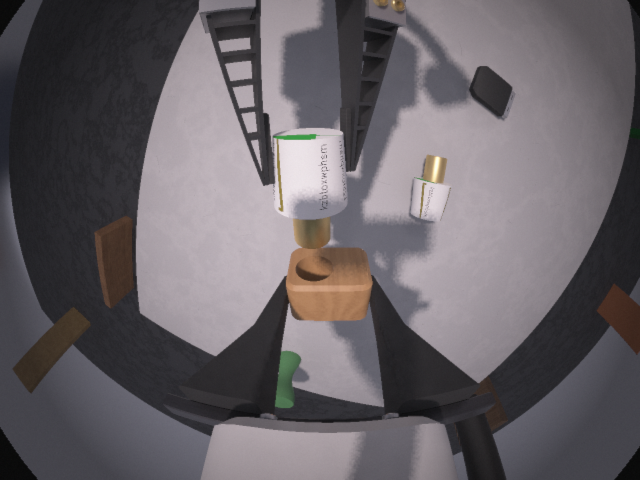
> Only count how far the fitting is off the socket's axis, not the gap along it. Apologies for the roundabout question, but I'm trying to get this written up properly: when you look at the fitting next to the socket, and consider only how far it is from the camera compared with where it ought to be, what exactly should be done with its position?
Move it closer to the camera
